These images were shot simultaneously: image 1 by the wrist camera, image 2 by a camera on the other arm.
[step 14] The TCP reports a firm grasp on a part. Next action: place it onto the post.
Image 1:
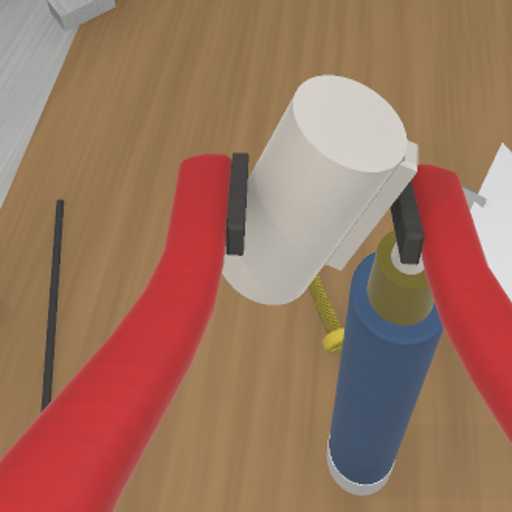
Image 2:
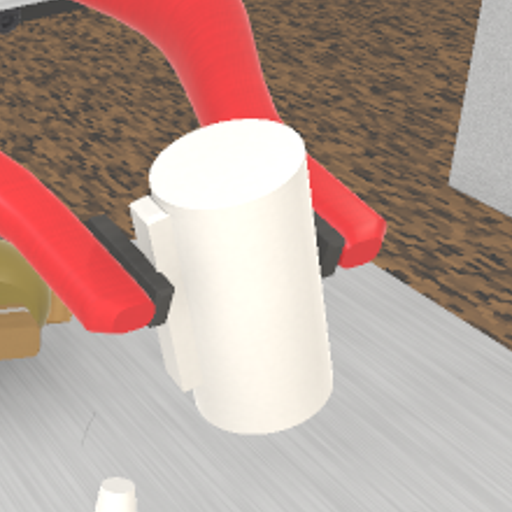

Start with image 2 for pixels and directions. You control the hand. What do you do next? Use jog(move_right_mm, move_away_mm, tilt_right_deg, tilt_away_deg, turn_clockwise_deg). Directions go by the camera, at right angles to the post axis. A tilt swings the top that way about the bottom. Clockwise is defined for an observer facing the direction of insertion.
jog(-14.9, -20.2, 12, 18, 0)
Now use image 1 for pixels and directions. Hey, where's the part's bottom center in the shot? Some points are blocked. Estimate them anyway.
[263, 257]
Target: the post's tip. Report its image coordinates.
[415, 231]
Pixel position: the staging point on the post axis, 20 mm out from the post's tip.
[433, 160]
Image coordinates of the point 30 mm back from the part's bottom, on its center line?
[343, 132]
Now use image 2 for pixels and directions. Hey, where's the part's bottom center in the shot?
[263, 389]
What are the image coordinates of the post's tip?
[117, 485]
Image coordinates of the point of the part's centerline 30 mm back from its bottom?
[228, 182]
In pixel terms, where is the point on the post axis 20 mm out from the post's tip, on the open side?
[130, 318]
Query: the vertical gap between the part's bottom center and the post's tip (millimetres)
3.5 mm
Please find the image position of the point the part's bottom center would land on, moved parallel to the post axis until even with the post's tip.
[259, 416]
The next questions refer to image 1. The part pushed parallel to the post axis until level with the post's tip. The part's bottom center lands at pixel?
[264, 267]
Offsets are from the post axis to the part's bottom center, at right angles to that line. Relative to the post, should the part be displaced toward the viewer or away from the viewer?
Away from the viewer
